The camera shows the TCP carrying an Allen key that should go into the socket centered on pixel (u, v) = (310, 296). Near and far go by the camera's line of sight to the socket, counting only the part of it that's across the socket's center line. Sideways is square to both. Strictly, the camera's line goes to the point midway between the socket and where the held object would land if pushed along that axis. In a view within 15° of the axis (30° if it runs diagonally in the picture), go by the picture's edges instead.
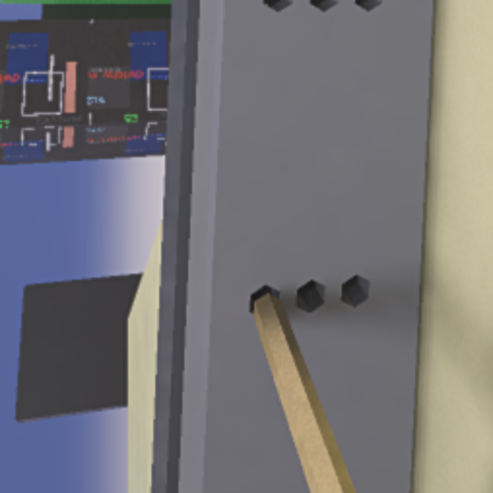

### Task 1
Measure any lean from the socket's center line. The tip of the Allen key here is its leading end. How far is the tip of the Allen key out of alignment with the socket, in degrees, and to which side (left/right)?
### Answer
2.2 degrees, right
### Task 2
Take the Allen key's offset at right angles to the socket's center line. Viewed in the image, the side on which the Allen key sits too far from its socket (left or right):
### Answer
Left
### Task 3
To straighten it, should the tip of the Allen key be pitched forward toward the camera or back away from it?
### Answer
The tip should be pitched back away from the camera.
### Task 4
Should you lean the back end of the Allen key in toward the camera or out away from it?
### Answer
toward
